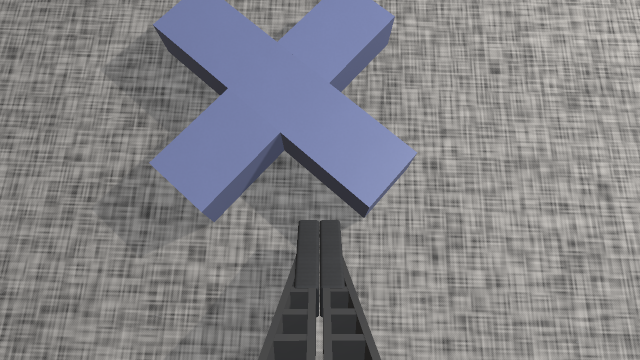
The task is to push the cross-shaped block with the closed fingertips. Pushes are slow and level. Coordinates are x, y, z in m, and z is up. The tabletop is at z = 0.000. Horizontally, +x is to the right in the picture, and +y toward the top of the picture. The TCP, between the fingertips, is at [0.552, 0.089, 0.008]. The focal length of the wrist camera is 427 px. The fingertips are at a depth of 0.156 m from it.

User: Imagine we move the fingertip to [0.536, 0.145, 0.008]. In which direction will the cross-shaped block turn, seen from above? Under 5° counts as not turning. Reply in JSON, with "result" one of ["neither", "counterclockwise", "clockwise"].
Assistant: {"result": "neither"}
